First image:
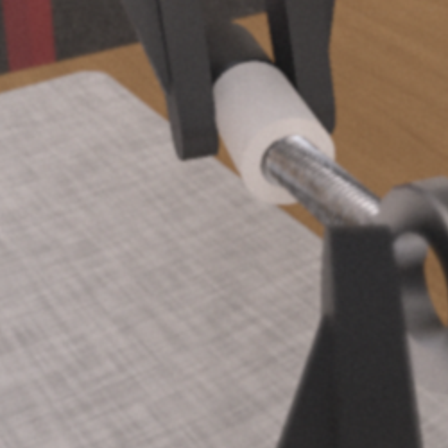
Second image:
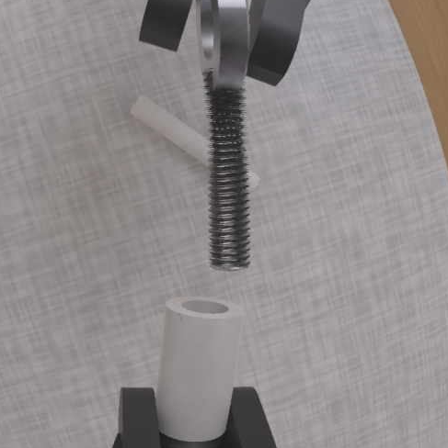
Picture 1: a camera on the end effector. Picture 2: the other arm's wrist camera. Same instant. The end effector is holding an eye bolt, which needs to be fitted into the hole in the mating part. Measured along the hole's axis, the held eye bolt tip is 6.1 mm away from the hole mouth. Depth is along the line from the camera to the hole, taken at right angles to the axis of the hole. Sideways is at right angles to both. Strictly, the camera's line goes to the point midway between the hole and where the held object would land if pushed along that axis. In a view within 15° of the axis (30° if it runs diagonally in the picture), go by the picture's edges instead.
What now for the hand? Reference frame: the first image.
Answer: Tilt the eye bolt's tail end 8° left, pivoting on its tip. Move the eye bolt 4.0 mm away from the camera. Then push it straight in.

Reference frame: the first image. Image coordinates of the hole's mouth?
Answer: (288, 162)

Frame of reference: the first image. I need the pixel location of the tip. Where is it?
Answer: (289, 158)

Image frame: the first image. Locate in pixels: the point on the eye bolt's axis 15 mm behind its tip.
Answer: (359, 219)

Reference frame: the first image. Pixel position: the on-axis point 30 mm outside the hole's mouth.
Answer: (395, 331)

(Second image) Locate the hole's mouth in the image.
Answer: (205, 306)

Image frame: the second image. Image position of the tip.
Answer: (229, 265)

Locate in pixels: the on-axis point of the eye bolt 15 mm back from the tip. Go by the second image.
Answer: (227, 134)

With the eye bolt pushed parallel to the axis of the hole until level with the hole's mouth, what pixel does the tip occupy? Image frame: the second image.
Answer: (223, 315)

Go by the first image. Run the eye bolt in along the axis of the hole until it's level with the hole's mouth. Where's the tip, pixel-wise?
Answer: (273, 132)
